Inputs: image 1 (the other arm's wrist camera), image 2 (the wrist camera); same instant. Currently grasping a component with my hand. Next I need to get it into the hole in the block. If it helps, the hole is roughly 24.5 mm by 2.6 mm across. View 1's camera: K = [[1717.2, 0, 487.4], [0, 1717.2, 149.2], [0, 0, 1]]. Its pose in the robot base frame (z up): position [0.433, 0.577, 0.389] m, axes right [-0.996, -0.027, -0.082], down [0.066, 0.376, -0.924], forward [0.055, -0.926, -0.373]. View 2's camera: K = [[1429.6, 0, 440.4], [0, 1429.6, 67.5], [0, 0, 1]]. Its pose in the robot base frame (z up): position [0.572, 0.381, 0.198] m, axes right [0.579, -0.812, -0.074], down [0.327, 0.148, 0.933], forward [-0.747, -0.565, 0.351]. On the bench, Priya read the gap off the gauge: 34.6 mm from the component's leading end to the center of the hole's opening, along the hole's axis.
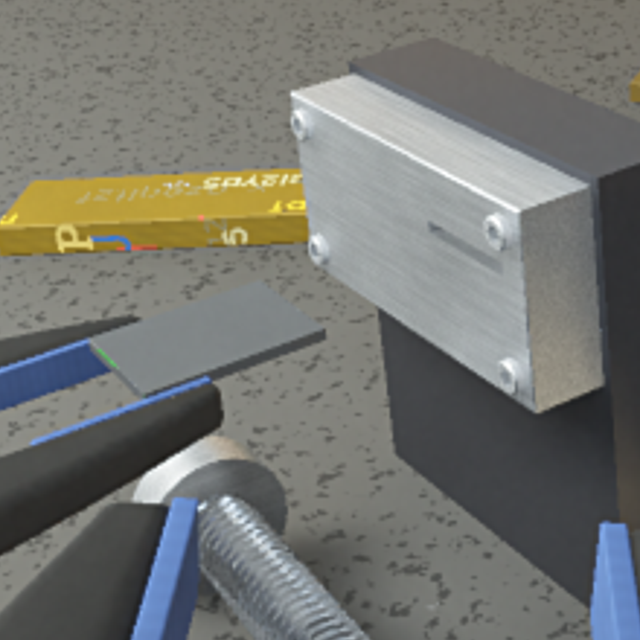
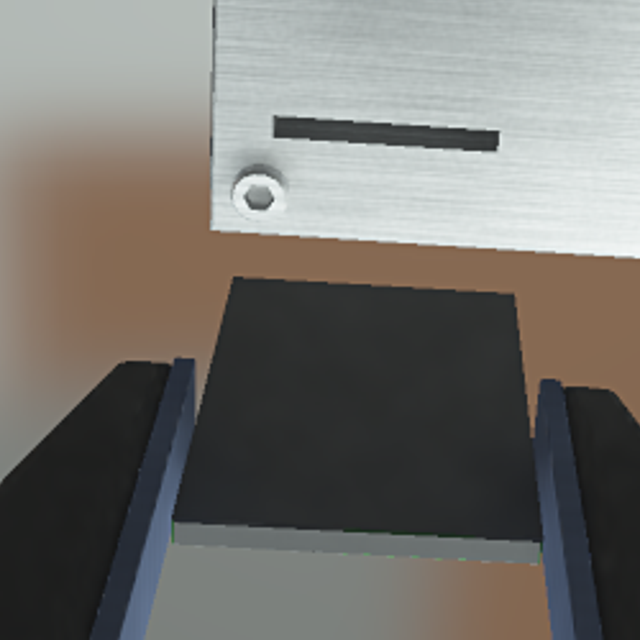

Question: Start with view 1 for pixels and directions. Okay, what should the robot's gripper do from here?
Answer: It's lined up and straight, so slide it straight in.
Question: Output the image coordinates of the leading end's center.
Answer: (293, 308)
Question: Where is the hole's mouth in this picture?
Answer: (464, 247)
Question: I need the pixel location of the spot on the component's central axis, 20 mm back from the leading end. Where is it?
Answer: (184, 347)
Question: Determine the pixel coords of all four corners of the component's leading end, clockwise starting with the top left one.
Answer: (260, 279), (326, 328), (327, 339), (262, 290)
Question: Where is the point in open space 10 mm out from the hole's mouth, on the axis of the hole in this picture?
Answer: (416, 264)
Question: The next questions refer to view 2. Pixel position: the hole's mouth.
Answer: (386, 134)
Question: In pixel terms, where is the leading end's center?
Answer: (373, 294)
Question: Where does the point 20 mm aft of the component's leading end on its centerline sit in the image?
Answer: (364, 433)
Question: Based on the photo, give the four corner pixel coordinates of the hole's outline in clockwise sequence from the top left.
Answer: (273, 115), (500, 130), (497, 152), (272, 137)
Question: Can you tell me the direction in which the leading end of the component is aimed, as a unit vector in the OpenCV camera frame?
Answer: [-0.01, -0.35, 0.94]
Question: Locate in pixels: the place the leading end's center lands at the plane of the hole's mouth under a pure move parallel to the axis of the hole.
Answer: (386, 134)
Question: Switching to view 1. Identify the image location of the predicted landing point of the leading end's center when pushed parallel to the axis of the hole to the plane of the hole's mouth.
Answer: (464, 247)
